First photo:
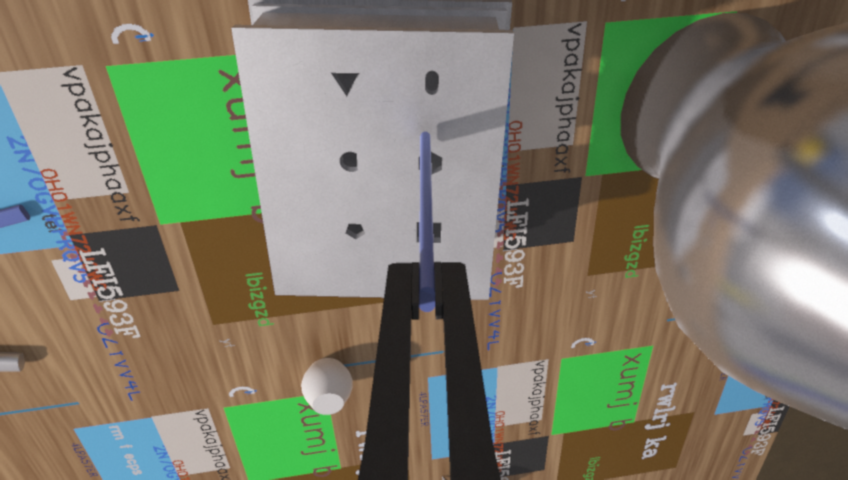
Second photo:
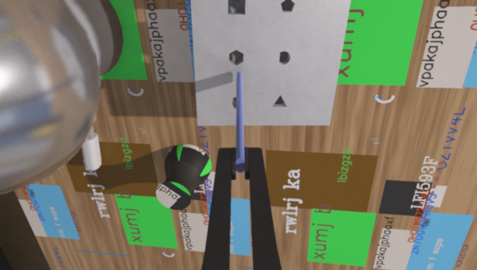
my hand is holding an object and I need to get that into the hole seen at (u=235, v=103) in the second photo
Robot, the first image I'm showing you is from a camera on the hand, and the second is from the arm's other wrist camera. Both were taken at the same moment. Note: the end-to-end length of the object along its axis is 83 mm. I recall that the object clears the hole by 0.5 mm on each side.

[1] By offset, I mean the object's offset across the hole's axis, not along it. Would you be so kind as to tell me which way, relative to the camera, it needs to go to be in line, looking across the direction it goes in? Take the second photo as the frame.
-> Away from the camera
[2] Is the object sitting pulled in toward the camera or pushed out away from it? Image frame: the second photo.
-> Pulled in toward the camera, 18 mm.
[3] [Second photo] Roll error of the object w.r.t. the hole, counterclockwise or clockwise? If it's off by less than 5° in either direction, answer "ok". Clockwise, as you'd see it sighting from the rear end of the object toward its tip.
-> ok
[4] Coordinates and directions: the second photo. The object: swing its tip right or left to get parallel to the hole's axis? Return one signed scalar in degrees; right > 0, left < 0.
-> -1
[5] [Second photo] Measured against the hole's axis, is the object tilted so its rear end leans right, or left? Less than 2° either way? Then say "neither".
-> neither
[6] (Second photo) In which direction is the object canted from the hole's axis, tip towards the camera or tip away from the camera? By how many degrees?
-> towards, 2°
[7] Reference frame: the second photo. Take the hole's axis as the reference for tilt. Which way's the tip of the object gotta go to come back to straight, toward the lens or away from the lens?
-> Away
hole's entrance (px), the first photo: [432, 82]
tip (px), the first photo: [425, 141]
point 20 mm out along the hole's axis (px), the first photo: [431, 108]
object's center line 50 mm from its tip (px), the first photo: [426, 220]
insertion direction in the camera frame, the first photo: [0.02, -0.58, 0.82]
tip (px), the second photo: [239, 77]
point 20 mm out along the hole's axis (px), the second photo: [236, 118]
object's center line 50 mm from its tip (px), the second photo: [239, 121]
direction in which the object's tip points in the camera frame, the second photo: [0.00, -0.55, 0.84]
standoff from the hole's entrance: 4 mm
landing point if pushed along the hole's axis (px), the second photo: [239, 74]
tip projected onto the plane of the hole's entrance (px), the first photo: [425, 136]
